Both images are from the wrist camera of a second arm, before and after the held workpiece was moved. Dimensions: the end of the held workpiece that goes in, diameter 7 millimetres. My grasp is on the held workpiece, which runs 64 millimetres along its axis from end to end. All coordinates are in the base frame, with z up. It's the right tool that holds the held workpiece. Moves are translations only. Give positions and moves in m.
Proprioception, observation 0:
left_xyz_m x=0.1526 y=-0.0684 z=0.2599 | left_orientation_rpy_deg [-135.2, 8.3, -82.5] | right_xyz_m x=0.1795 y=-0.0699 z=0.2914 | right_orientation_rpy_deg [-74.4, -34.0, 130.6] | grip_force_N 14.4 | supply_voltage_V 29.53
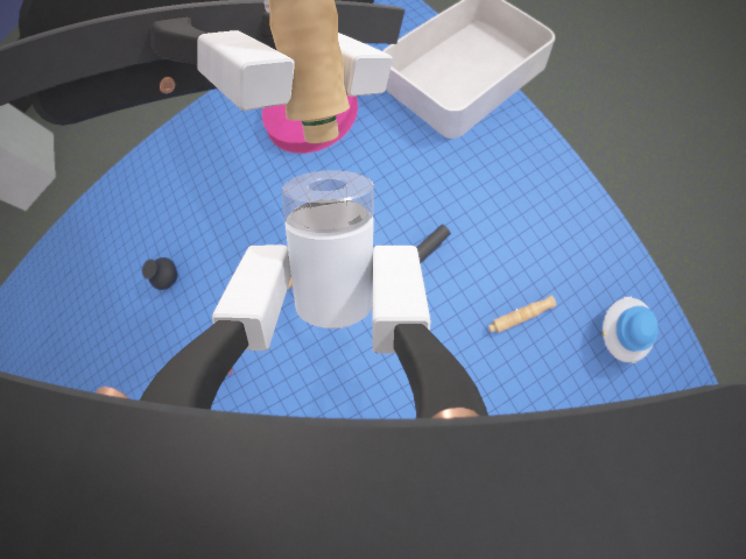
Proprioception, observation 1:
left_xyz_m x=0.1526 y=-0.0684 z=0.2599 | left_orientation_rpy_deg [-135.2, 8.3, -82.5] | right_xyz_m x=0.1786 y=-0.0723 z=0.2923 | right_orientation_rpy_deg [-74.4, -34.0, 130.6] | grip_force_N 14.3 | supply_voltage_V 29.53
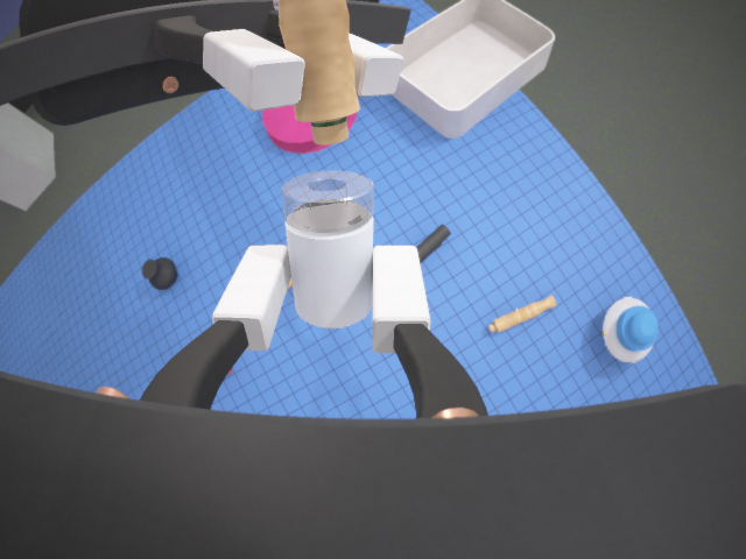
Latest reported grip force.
14.3 N

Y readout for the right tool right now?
-0.0723 m

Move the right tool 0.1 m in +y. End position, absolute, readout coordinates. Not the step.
x=0.1786 y=0.0277 z=0.2923
